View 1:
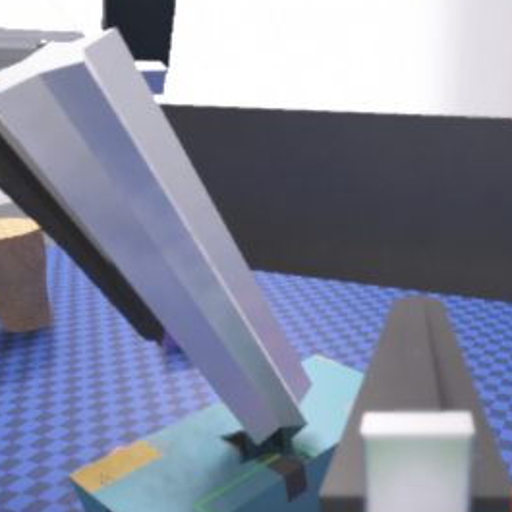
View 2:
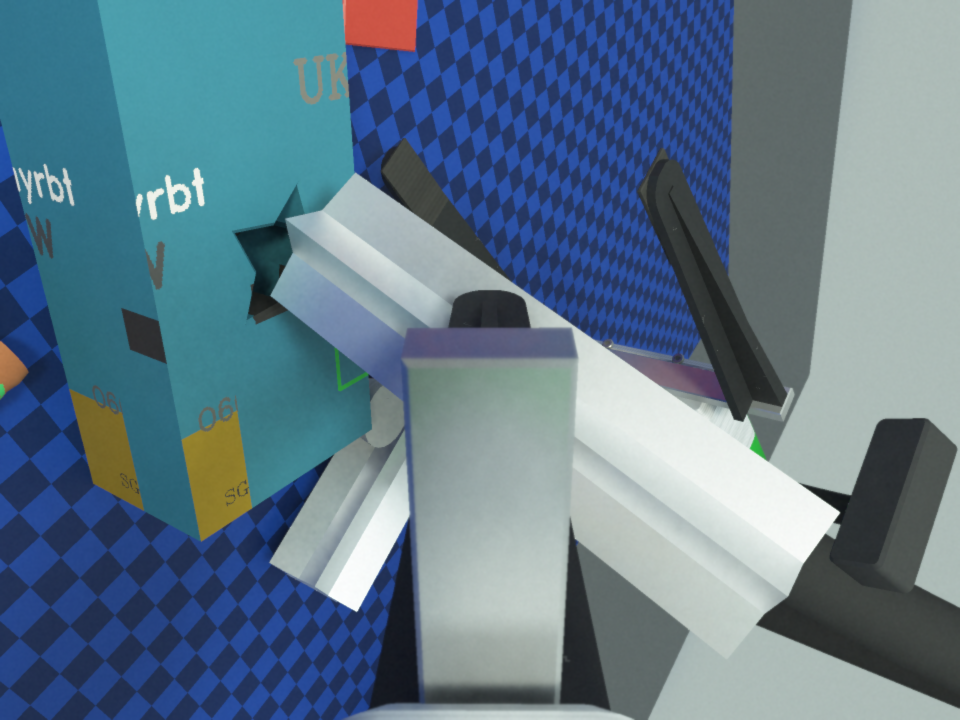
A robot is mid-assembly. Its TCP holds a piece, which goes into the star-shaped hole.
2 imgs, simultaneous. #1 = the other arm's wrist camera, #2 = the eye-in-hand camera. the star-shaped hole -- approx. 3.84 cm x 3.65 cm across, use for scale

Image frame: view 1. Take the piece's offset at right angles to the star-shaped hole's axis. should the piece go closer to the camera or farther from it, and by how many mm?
closer to the camera, 3.2 mm
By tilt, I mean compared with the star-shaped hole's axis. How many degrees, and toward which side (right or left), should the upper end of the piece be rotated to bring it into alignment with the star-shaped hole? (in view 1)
18.2° to the right
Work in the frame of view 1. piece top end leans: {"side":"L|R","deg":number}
{"side":"L","deg":18.2}
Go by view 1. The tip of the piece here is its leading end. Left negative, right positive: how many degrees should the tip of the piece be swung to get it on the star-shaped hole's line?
-18.2°
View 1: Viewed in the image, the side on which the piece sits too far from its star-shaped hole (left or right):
Right
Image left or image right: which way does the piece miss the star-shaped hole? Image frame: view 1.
Image right
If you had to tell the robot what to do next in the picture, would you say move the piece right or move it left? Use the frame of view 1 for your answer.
I'd say move it left.
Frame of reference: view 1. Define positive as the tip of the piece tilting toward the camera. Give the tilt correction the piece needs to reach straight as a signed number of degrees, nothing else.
13.0
